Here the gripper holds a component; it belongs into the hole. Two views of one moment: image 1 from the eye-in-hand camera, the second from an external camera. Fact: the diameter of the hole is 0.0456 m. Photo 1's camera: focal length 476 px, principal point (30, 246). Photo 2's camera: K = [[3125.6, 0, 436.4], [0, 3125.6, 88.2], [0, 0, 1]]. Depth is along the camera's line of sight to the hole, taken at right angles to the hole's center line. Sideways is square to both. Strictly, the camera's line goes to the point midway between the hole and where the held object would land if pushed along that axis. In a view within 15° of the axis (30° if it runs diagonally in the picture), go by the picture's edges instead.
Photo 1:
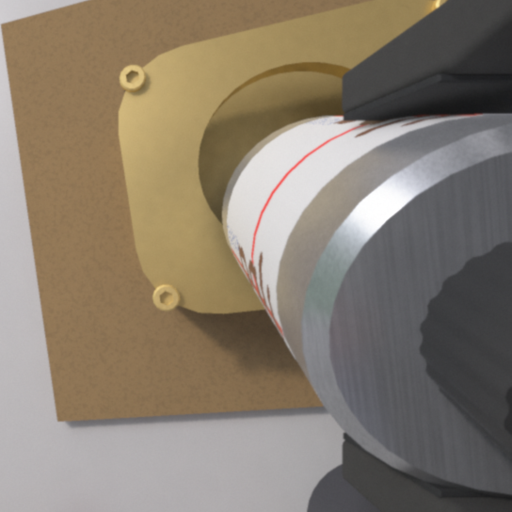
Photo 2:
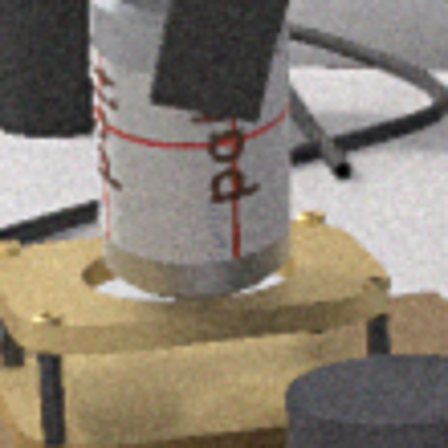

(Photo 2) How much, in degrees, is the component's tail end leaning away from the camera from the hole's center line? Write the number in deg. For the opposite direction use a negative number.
-15

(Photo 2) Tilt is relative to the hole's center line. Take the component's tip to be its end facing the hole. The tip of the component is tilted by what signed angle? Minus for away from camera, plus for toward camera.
-15°

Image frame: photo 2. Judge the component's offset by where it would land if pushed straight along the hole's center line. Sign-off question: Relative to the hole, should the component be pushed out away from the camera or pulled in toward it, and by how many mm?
Out away from the camera, 11.7 mm

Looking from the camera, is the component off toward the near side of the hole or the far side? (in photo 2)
Near side
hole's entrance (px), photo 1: (301, 160)
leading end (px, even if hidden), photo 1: (316, 208)
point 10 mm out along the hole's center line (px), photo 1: (315, 151)
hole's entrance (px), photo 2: (189, 269)
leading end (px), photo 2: (197, 255)
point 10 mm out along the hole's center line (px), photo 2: (186, 223)
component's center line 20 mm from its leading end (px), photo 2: (194, 171)
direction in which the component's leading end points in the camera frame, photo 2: [-0.01, 0.89, 0.46]
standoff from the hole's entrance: 6.2 mm
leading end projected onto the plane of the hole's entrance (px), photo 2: (198, 284)
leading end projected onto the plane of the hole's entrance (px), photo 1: (307, 210)

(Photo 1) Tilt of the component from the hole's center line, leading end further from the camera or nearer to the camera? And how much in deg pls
6° further

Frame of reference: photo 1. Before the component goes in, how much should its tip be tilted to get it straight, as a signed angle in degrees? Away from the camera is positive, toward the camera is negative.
-6°
